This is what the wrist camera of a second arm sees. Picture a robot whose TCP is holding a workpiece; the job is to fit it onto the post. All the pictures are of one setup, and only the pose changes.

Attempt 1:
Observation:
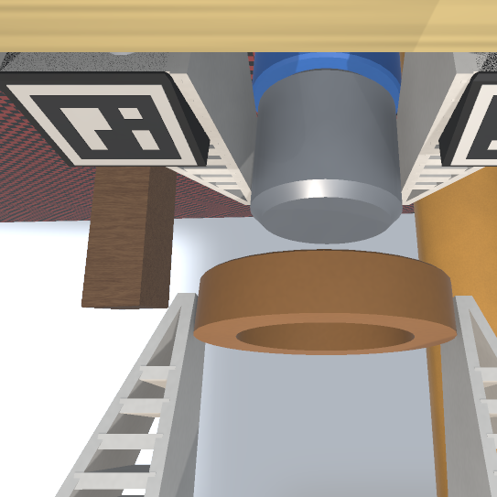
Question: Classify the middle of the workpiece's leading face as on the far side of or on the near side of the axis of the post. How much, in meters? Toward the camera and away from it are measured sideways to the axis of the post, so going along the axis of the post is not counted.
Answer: Near side, 0.0001 m

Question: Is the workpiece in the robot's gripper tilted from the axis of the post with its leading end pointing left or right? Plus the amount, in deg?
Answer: 0°
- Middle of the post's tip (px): [326, 223]
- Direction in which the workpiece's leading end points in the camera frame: [0.00, -0.89, 0.46]

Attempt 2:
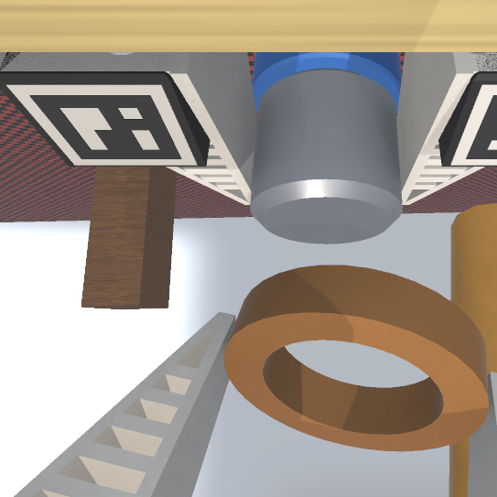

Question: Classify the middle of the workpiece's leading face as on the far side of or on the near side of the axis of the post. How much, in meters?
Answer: Far side, 0.0043 m

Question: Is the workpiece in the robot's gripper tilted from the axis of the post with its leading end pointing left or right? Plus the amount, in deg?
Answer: Right, 11°
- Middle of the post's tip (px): [326, 223]
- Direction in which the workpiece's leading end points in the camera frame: [0.19, -0.63, 0.75]

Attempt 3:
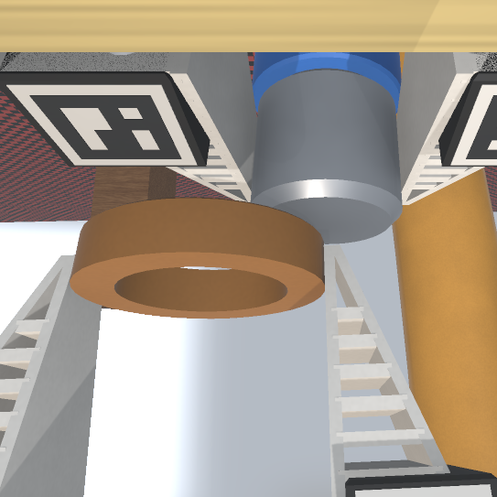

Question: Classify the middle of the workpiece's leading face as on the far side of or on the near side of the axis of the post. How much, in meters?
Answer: Far side, 0.0040 m

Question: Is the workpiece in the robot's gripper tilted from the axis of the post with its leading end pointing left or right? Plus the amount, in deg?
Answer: Left, 2°
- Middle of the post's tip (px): [326, 223]
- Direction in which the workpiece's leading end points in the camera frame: [-0.04, -0.87, 0.48]

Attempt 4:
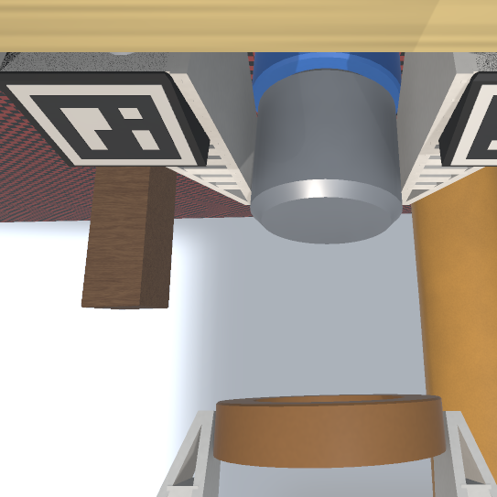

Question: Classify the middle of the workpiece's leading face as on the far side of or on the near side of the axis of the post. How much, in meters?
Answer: Far side, 0.0182 m

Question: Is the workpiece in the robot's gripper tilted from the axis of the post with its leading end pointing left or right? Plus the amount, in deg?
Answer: Left, 1°
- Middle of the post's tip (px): [326, 223]
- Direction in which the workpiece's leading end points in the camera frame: [-0.02, -0.92, 0.39]

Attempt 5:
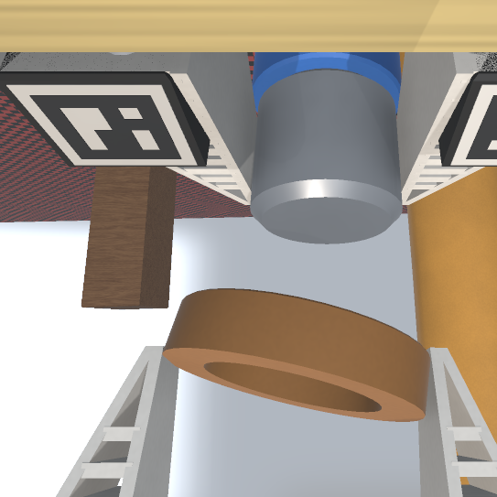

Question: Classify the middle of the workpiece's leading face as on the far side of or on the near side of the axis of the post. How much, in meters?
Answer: Far side, 0.0022 m

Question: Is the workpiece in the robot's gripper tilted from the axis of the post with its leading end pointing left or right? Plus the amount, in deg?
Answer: Right, 12°
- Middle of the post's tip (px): [326, 223]
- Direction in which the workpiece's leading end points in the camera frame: [0.20, -0.82, 0.53]

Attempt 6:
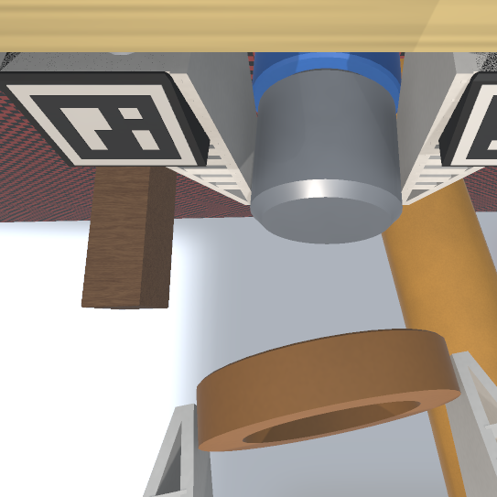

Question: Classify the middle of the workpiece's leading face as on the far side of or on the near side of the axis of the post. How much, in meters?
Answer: Far side, 0.0053 m

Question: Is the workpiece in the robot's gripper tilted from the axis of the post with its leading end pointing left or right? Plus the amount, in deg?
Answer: Left, 10°
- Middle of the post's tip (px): [326, 223]
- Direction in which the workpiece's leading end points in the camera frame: [-0.18, -0.82, 0.54]

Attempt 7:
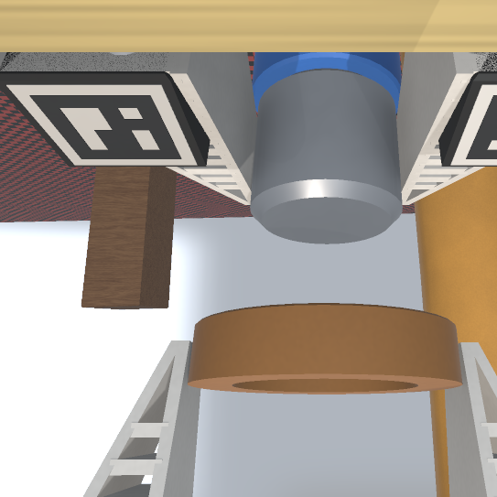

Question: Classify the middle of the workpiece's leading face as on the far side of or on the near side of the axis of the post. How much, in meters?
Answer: 0.0000 m

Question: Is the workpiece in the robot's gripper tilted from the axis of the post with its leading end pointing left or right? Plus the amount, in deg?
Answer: 0°
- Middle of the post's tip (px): [326, 223]
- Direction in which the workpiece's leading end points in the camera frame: [0.00, -0.89, 0.46]

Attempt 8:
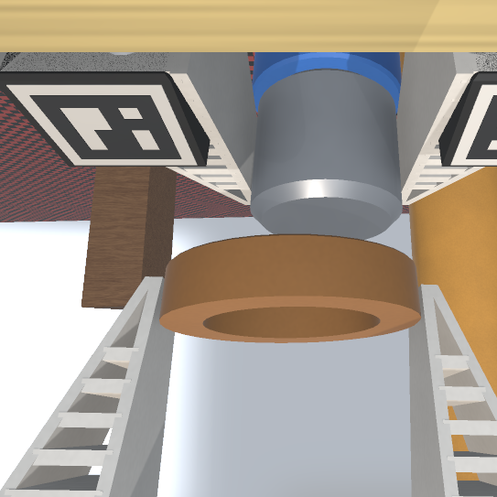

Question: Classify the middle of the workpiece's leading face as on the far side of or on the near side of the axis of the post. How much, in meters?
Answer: Near side, 0.0001 m

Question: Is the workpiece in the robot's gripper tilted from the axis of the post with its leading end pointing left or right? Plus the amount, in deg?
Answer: Left, 1°
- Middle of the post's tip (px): [326, 223]
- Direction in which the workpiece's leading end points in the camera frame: [-0.02, -0.89, 0.46]
